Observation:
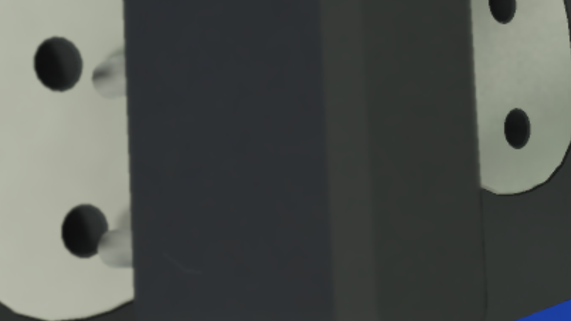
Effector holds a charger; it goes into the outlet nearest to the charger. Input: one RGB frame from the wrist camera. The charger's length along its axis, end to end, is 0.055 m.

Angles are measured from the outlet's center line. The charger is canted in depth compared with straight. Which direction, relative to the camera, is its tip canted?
Away from the camera
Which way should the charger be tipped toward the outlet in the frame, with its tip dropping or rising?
rising
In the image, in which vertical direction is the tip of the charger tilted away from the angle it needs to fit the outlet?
Down
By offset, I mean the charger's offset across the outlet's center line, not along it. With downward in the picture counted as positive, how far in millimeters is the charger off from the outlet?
+2 mm
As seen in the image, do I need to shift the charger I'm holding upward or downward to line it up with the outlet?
upward
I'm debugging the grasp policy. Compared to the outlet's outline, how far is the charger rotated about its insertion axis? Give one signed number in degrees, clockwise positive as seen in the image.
10.3°
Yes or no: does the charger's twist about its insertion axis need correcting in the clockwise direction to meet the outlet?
No
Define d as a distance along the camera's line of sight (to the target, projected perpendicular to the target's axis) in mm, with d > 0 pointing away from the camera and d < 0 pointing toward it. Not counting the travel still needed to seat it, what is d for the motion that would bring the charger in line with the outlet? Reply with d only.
-3
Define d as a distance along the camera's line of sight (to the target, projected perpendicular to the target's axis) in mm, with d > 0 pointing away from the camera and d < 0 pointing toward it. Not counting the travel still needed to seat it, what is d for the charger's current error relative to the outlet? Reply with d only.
3
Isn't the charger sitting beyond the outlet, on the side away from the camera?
Yes
